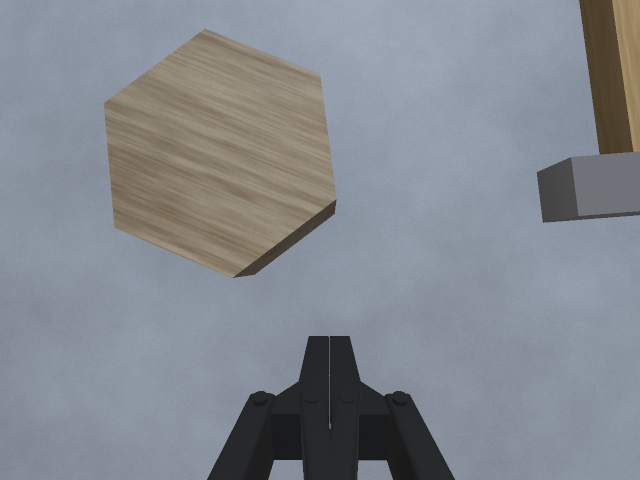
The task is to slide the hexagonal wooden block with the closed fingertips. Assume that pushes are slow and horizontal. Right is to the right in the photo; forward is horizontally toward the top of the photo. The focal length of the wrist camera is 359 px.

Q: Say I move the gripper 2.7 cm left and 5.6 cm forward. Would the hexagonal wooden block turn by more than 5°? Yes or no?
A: No

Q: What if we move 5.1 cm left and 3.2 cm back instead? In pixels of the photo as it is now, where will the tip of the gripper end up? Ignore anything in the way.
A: [199, 436]
